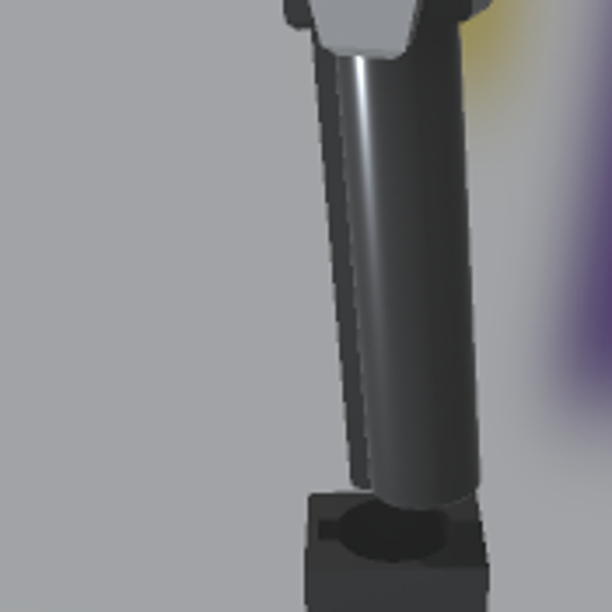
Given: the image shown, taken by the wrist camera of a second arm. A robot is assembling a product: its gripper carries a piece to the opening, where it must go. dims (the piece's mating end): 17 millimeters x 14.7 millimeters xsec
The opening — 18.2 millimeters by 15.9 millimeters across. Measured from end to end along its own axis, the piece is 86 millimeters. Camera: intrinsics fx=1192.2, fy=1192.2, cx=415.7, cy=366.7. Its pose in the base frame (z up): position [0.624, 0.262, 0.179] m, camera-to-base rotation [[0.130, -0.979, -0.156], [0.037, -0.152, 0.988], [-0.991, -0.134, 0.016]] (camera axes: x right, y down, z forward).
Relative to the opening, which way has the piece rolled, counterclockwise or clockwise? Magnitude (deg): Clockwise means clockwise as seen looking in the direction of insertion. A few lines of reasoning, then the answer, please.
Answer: Across its tip, its midline runs from (370, 486) to (482, 488)
Matched to the opening, that would run from (368, 491) to (482, 483)
So it's rolled about 12° clockwise
Answer: 12° clockwise
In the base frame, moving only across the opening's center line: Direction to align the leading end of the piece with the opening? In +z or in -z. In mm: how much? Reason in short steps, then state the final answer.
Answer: Move right ≈ -4.2 mm, along [0.13, 0.04, -0.99]
Move away from the camera ≈ 0.0 mm, along [0.29, 0.96, 0.08]
z: -4.2 × -0.99 + 0.0 × 0.08 = 4.2 mm
Answer: 4.2 mm +z
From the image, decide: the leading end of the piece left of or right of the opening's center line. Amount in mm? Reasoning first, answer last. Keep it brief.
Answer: Tip at (425, 487), opening at (394, 528)
Gap along the axis ≈ 6.4 mm
Pushed straight in, it lands at (425, 527)
Its miss has a component of 31.0 px right
Scale that way ≈ 7.42 px/mm
Offset = 31.0 / 7.42 = 4.2 mm
Answer: 4.2 mm right
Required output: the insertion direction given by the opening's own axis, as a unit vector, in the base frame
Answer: [-0.95, 0.29, -0.11]
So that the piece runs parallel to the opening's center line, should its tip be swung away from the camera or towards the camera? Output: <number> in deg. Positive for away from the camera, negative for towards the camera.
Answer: 5
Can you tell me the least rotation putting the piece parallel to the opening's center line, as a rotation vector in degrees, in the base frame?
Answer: [2, 4, -5]
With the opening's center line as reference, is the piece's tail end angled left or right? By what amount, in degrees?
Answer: 3° left
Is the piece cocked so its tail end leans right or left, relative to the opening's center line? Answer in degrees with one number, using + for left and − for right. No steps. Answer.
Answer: 3
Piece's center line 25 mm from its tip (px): (414, 307)
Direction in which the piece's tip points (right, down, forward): [0.06, 0.94, 0.35]
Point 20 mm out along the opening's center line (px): (393, 396)
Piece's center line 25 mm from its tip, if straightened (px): (426, 314)
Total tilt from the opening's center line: 6°
